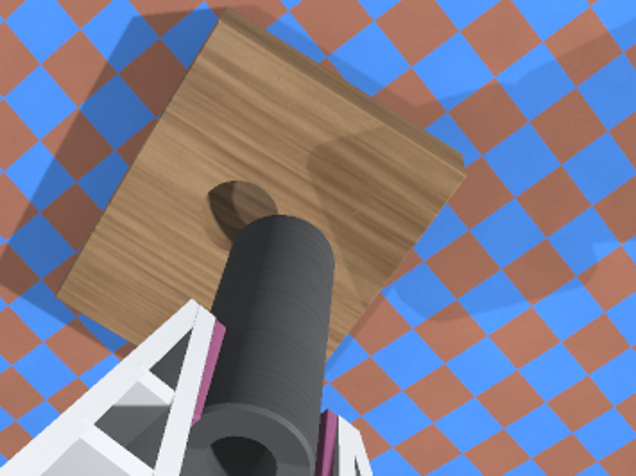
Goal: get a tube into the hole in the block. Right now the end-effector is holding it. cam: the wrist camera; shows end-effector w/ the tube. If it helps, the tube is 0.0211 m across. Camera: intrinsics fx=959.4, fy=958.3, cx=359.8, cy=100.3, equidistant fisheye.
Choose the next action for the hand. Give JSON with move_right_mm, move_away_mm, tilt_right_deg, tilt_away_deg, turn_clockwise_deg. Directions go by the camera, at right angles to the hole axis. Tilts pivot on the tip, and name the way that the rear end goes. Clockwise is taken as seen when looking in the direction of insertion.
{"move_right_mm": -12.2, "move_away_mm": 25.0, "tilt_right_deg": 0, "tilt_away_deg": 0, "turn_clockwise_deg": 0}
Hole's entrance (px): [239, 217]
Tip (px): [281, 262]
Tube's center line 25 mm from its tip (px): [268, 326]
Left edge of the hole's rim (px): [200, 206]
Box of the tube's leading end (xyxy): [230, 214, 334, 308]
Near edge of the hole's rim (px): [248, 182]
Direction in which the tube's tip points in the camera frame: [0.02, -0.29, 0.96]
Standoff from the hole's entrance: 67.2 mm
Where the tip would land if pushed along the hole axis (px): [306, 147]
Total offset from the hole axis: 27.8 mm
